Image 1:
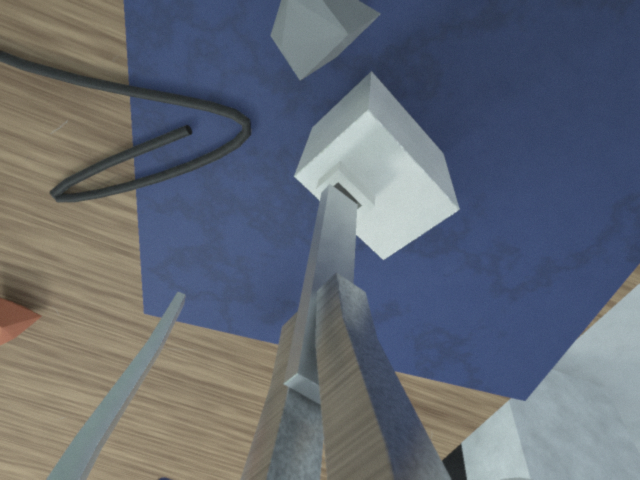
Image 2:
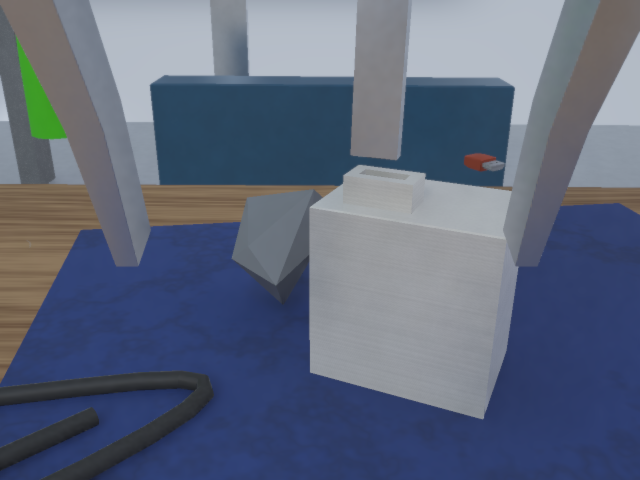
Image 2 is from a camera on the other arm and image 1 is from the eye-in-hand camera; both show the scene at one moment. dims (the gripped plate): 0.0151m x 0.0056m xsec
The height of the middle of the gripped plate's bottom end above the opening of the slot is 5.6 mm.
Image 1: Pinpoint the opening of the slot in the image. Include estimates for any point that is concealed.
(345, 197)

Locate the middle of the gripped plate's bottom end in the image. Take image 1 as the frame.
(339, 198)

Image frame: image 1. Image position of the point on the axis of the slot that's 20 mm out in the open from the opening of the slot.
(342, 222)

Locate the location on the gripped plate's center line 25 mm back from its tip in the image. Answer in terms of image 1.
(335, 231)

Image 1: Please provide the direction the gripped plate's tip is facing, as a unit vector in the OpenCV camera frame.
[0.10, -0.57, 0.82]

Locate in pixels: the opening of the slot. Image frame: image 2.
(384, 174)

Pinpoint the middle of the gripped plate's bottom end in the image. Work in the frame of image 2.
(375, 156)

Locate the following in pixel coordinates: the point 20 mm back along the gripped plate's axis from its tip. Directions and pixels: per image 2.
(379, 92)

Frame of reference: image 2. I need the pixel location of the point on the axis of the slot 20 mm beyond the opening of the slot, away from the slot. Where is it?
(387, 112)

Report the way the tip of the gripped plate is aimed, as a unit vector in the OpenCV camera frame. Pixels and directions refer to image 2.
[-0.03, 0.92, 0.39]

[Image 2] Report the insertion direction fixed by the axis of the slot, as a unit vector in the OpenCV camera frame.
[-0.01, 0.92, 0.40]

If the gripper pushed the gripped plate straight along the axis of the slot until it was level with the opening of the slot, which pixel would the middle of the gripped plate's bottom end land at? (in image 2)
(374, 172)

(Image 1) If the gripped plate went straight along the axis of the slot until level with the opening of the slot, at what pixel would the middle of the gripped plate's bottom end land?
(340, 192)

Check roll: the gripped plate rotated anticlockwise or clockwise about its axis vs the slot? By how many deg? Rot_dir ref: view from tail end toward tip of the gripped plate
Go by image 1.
7° anticlockwise

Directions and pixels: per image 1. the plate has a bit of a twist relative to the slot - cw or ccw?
ccw

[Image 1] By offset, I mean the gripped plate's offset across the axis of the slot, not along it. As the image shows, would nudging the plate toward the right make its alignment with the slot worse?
No

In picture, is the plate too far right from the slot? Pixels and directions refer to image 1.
No

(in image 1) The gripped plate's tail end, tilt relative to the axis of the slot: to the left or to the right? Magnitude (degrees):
1° right

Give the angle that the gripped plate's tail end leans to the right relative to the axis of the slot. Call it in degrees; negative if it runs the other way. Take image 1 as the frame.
1

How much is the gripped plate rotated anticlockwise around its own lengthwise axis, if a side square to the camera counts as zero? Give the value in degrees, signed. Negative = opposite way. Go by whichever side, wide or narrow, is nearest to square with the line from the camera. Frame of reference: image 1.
-34

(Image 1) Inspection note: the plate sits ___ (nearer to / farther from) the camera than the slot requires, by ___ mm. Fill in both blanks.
Nearer to, 2 mm

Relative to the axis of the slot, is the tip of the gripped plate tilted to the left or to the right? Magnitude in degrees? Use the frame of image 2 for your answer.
1° left

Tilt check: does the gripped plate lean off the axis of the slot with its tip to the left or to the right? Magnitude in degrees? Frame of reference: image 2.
1° left
